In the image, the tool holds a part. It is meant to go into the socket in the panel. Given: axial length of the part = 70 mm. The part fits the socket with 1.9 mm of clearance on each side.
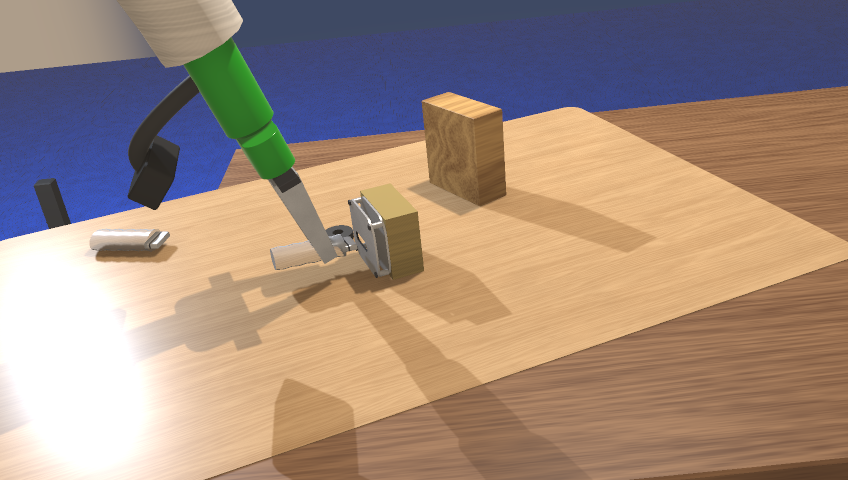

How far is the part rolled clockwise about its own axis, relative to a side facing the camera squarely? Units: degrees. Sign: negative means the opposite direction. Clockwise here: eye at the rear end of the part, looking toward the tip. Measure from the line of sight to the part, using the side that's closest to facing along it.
19

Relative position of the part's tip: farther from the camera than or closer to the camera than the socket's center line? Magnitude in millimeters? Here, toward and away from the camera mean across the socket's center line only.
Hard to tell from this view: probably between 7 mm closer and 10 mm farther. A closer look or another angle would help.

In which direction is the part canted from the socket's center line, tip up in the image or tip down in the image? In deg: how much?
3 deg down

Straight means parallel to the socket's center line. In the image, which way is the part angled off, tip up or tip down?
Tip down

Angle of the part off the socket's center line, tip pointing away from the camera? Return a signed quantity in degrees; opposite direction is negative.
-1

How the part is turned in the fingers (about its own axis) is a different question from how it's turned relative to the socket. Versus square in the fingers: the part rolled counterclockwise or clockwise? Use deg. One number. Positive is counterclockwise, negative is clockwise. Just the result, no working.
8

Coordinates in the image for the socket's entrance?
(361, 241)

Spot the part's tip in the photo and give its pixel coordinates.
(353, 242)

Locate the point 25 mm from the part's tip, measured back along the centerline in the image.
(325, 248)

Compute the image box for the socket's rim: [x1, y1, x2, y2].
[356, 231, 367, 251]

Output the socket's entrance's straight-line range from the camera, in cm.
69.1 cm

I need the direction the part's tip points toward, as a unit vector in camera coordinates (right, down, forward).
[0.94, -0.20, 0.28]

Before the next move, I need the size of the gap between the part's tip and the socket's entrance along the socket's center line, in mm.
7

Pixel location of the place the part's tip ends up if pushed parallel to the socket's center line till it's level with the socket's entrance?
(361, 240)
